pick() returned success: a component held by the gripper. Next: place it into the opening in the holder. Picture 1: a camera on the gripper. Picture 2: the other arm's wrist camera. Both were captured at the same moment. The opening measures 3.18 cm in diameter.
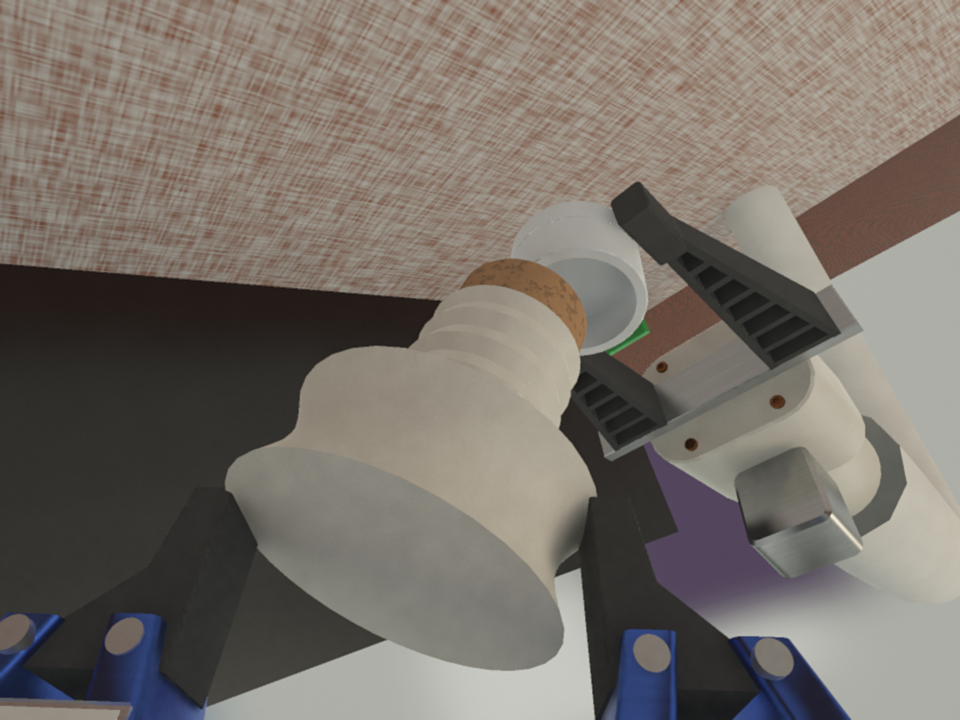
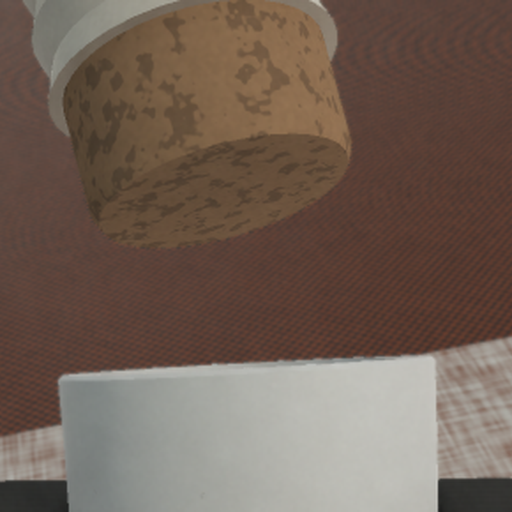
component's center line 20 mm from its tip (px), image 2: [181, 33]
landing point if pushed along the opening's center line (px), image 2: [233, 363]
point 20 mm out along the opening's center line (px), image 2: [235, 158]
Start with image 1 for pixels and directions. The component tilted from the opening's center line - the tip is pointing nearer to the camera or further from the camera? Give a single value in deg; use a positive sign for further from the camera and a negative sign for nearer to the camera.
2.0
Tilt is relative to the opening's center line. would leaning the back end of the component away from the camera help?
yes
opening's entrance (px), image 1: [577, 306]
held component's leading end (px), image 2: [224, 196]
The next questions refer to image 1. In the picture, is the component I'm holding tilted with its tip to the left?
No
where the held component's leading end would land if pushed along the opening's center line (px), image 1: [524, 266]
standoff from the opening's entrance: 19.2 mm
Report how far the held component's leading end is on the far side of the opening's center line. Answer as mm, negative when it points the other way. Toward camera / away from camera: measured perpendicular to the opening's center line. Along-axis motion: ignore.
-14.0
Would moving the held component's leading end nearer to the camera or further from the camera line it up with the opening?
further
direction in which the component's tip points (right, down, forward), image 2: [0.25, 0.97, -0.04]
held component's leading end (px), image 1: [523, 312]
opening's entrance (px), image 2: [246, 365]
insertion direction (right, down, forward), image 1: [0.07, -0.69, 0.72]
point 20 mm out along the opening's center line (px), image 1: [580, 356]
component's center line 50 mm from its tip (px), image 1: [436, 476]
